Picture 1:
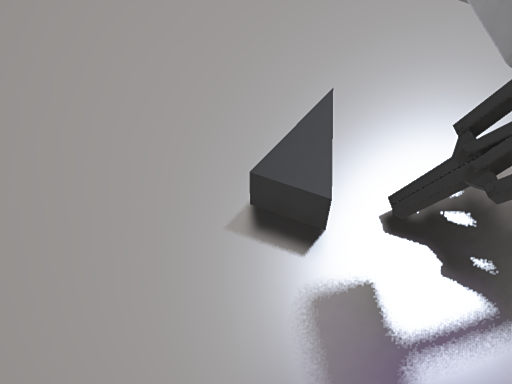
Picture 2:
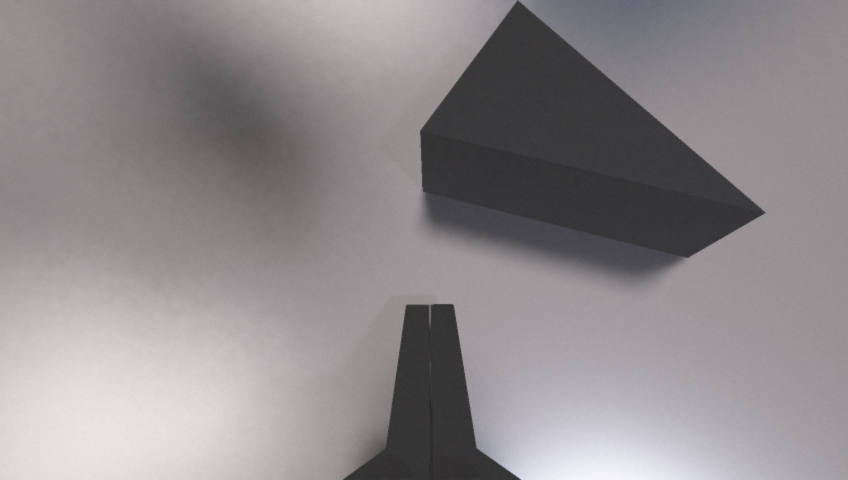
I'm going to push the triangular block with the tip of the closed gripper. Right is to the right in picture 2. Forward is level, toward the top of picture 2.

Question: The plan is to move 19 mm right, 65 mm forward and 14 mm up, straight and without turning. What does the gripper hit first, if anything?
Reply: The triangular block
